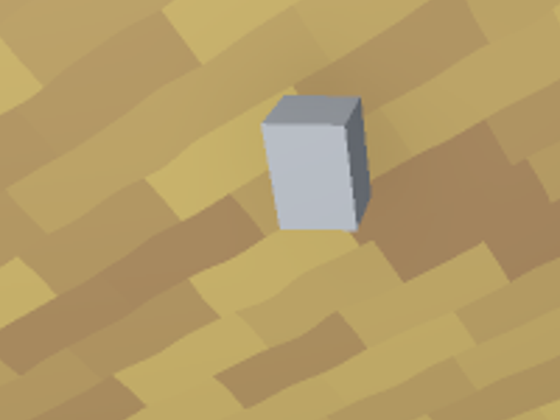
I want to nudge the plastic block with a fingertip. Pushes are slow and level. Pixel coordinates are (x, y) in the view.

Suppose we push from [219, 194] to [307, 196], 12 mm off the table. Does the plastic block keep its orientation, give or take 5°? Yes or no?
No
